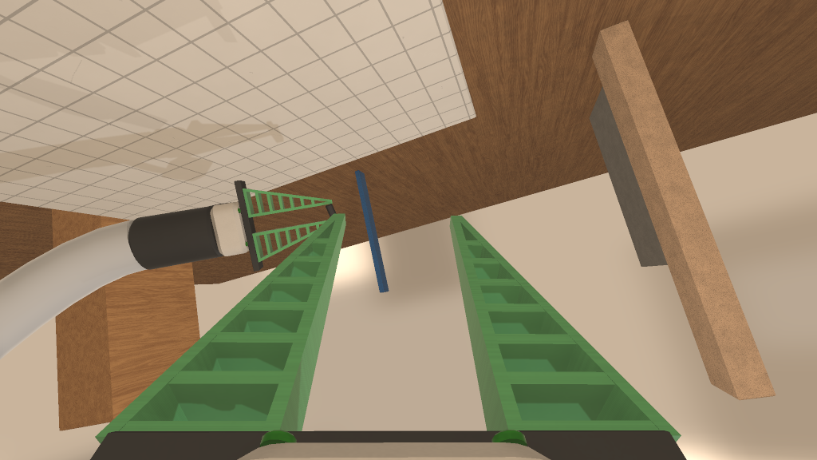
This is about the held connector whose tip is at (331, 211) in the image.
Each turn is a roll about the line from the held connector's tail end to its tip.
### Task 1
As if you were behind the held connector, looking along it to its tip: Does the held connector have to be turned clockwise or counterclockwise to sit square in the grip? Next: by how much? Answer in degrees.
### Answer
13° counterclockwise
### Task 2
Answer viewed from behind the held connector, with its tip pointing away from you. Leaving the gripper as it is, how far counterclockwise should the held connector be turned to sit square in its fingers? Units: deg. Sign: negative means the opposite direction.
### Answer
13
